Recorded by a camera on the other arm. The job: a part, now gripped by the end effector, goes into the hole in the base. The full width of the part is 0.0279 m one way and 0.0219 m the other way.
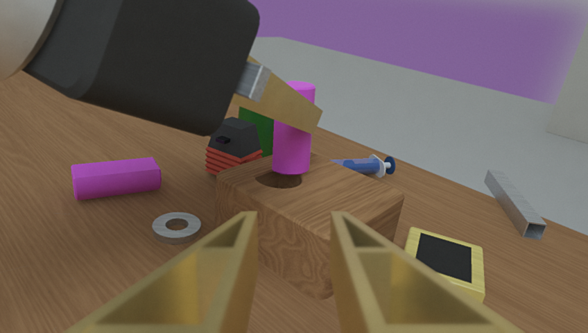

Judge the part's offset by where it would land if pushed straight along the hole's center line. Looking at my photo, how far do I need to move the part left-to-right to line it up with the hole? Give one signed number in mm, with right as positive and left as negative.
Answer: -6.6 mm

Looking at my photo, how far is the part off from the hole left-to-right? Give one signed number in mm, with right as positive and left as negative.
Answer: +6.6 mm

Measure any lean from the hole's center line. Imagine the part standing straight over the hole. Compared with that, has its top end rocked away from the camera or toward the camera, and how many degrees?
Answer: Away from the camera, 3 degrees.

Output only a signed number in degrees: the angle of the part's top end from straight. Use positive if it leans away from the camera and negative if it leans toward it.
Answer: 3

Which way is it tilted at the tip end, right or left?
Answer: right

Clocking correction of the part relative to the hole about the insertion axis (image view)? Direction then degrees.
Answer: CW 17 deg

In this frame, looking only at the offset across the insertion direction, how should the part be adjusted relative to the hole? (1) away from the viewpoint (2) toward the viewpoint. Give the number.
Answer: 2
